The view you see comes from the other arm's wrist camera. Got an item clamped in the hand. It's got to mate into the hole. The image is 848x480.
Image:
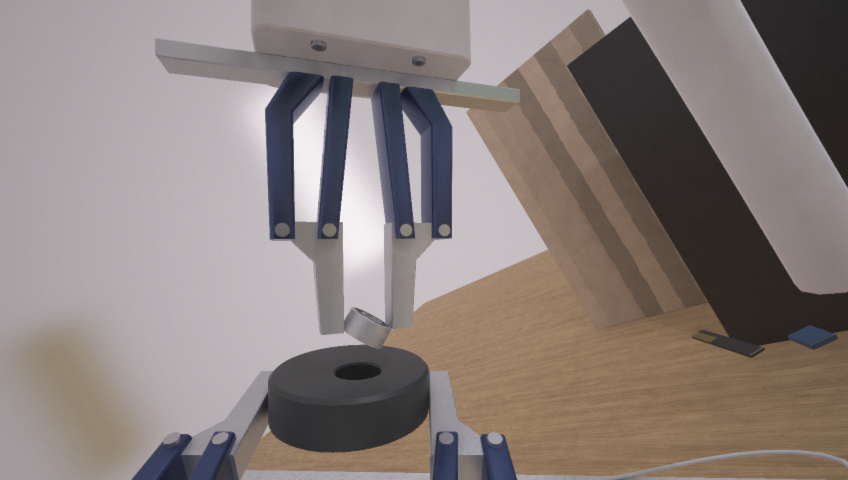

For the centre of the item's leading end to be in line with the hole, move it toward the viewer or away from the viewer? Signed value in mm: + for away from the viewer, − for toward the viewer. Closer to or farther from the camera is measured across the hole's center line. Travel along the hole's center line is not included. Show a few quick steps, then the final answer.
Leading end at (361, 337), hole at (358, 370)
Gap along the axis ≈ 13.5 mm
Pushed straight in, it lands at (361, 373)
Its miss has a component of 3.6 px toward the viewer
Scale that way ≈ 0.98 px/mm
Offset = 3.6 / 0.98 = 3.7 mm
Answer: +3.7
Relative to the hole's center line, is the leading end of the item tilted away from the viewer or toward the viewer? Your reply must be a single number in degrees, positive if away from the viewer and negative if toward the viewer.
-4
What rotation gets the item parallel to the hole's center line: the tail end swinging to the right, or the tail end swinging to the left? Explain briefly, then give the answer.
Leading end at (361, 337)
10 mm back along its center line: (374, 312)
If it were straight, that would be at (361, 309)
The difference has a component of 13.8 px to the right
At about 2.75 px/mm, that's 13.8 / 2.75 = 5.0 mm
Its tail end leans asin(5.0 / 10) = 30° that way, so its leading end points to the left
Answer: Left
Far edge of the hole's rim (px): (358, 362)
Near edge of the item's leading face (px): (361, 342)
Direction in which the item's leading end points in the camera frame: [-0.48, 0.87, -0.12]
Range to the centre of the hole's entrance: 15.2 cm
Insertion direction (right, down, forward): [0.00, 1.00, 0.02]
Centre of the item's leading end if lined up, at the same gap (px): (358, 334)
